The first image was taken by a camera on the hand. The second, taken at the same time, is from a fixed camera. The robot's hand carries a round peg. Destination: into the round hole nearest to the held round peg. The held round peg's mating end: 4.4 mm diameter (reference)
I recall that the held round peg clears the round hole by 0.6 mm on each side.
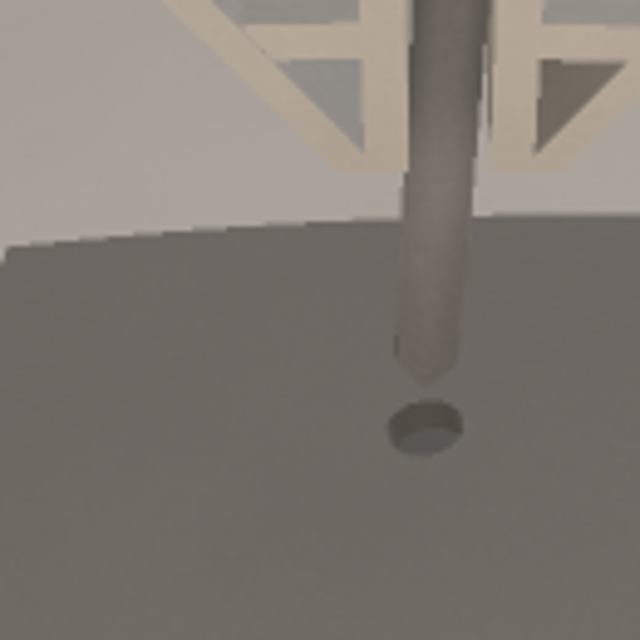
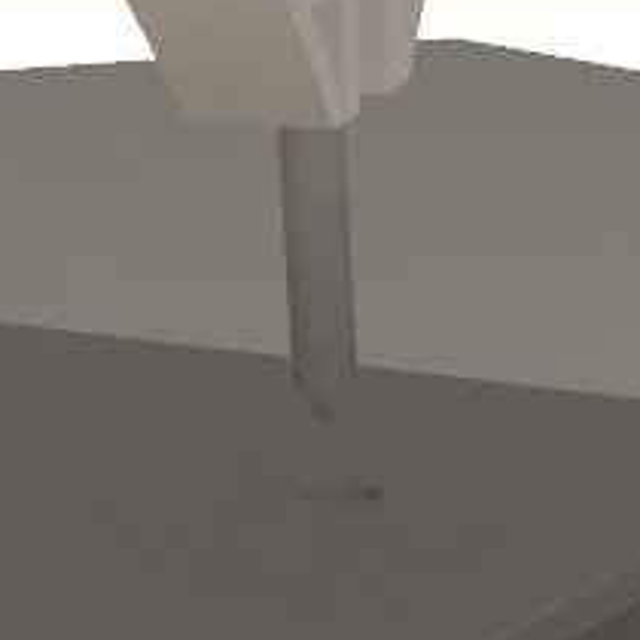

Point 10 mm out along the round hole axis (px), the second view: [343, 352]
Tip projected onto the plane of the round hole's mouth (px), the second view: [326, 495]
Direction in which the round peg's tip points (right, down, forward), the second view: [0.04, 0.95, 0.32]
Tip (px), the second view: [327, 417]
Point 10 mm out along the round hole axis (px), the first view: [404, 327]
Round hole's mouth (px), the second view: [342, 494]

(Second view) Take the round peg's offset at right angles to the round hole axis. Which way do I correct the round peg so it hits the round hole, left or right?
right

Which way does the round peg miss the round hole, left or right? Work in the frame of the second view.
left
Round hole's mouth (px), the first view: [424, 427]

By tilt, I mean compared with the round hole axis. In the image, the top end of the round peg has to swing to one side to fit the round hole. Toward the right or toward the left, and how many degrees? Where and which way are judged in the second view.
Toward the right, 3°

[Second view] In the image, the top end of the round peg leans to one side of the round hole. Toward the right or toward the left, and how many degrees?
Toward the left, 3°
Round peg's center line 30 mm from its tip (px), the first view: [449, 20]
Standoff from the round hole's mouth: 5.5 mm
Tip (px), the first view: [424, 380]
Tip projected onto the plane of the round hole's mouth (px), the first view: [435, 435]
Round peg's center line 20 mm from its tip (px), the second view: [312, 141]

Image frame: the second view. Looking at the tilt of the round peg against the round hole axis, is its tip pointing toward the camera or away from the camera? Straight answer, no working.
Away

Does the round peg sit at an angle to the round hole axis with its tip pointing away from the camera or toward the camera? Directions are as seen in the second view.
Away
